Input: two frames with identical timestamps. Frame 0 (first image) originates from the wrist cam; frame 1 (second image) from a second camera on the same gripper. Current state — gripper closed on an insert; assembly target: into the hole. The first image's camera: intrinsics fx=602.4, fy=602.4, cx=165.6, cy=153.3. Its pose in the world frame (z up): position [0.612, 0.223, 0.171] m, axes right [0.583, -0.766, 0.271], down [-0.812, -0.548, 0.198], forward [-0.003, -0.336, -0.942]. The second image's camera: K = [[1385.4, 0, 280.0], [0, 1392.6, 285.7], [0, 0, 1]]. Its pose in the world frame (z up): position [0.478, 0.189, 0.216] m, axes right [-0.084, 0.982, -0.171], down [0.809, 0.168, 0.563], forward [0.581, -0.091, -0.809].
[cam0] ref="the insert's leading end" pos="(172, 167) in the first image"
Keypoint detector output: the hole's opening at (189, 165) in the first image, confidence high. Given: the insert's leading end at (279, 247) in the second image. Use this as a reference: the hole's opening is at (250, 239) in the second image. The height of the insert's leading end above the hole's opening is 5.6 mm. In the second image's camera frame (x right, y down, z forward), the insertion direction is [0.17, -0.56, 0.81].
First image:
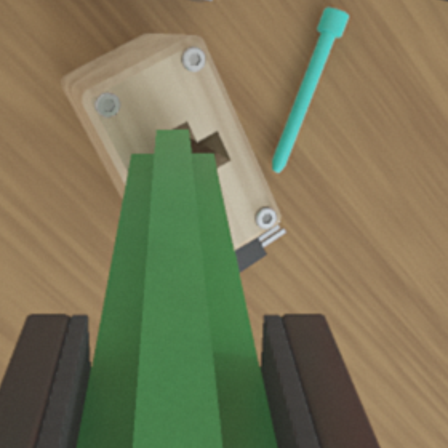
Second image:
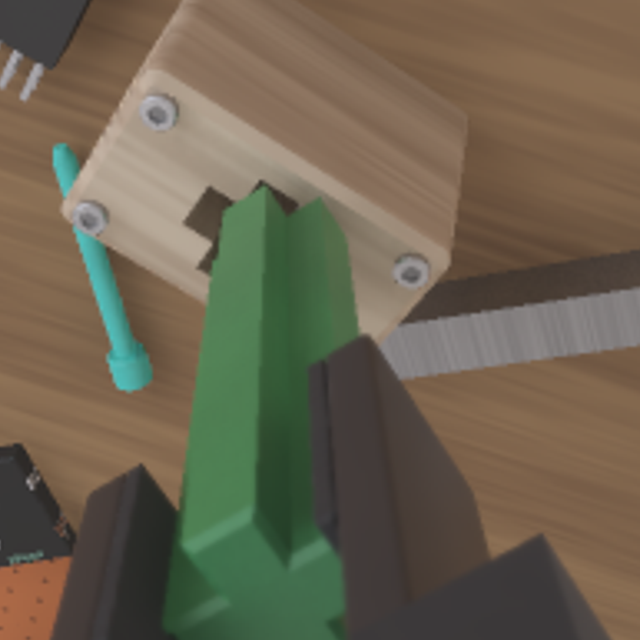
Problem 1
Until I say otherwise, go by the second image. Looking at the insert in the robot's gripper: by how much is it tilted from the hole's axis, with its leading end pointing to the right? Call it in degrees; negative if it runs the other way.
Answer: -5

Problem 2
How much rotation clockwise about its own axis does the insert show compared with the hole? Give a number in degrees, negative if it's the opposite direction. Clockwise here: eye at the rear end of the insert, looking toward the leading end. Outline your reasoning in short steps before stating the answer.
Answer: Across its leading end, its midline runs from (230, 276) to (328, 218)
Matched to the hole, that would run from (248, 293) to (310, 200)
So it's rolled about 25° clockwise
Answer: 25

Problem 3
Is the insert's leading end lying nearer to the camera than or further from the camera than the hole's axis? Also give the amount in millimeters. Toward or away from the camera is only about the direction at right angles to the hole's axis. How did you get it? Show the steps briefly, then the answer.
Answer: The second image: leading end at (279, 247), hole at (250, 239)
The first image: leading end at (172, 167), hole at (189, 165)
Let g be the gap along the axis, d the offset away from the second image's camera, and s the offset to the right in the second image
s ≈ 5.1 mm
In the second image it looks -0.3 mm out along the axis: 0.57 g + 0.82 d - 0.02 s = -0.3
In the first image it looks 3.0 mm across the axis (down is positive): -0.98 d - 0.2 s = 3.0
Solving: g = 5.6 mm, d = -4.1 mm
Answer: 4.1 mm nearer

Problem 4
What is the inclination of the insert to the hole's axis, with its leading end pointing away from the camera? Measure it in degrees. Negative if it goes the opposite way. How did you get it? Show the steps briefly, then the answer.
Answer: If it were straight, the insert would be seen about 35° from end-on
It's seen about 19° from end-on
Its rear end leans 35 - 19 = 16° nearer to the camera, so its leading end points further from the camera
Answer: 16
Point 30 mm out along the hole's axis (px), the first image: (229, 193)
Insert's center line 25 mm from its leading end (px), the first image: (173, 206)
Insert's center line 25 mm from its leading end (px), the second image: (279, 300)
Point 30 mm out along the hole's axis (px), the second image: (214, 341)
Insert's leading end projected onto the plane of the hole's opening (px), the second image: (284, 229)
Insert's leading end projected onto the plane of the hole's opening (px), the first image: (166, 163)
